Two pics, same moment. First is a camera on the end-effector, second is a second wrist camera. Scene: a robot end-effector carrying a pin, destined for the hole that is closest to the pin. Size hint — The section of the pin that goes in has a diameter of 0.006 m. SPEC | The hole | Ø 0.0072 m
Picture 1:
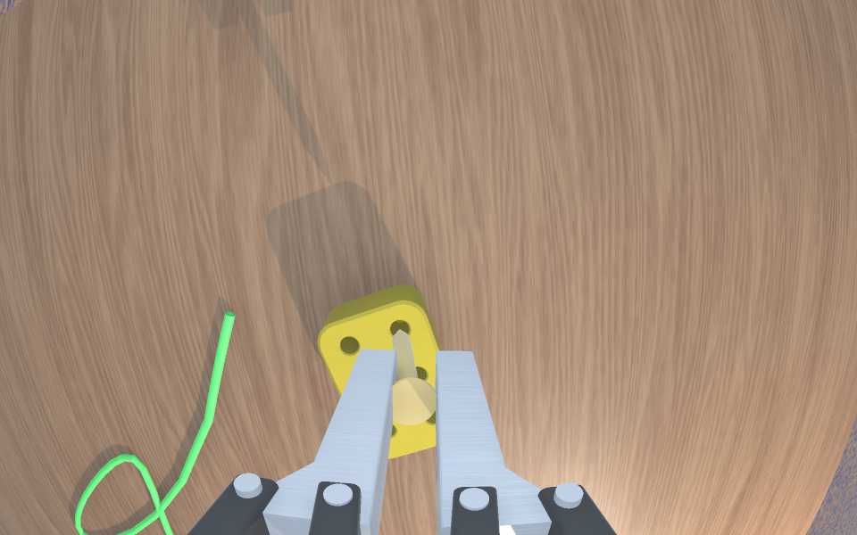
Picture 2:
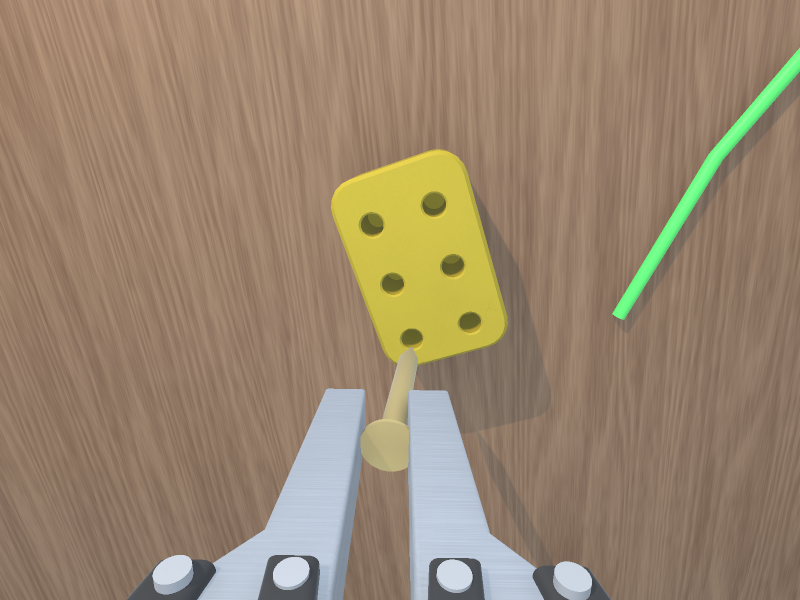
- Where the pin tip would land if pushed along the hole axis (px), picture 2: (411, 342)
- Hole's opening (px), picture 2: (412, 339)
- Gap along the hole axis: 4.1 mm
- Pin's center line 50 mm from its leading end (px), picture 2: (389, 443)
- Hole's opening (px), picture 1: (399, 329)
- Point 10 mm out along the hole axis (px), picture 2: (410, 352)
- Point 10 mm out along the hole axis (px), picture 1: (399, 339)
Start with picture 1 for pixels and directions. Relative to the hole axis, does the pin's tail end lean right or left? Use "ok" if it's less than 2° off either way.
Right
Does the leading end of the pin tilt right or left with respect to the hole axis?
Left
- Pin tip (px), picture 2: (411, 348)
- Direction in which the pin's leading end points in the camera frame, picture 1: [-0.11, -0.21, 0.97]
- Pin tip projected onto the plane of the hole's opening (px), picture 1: (399, 326)
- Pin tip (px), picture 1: (399, 330)
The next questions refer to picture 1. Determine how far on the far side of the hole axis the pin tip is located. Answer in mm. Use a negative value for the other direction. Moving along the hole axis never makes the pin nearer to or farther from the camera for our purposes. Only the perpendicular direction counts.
-1.1
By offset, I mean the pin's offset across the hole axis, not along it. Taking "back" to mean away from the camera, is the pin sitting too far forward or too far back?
too far forward
